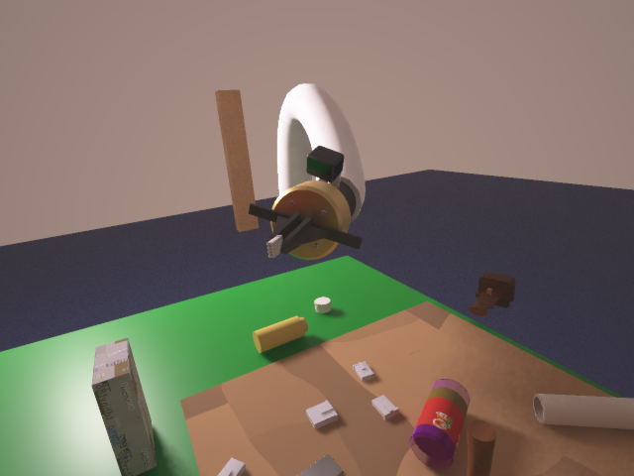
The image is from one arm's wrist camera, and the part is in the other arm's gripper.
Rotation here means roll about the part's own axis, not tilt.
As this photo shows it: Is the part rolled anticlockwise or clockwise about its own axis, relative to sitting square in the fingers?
Anticlockwise
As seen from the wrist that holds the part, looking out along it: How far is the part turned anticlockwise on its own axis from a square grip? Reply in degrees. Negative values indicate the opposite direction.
-18
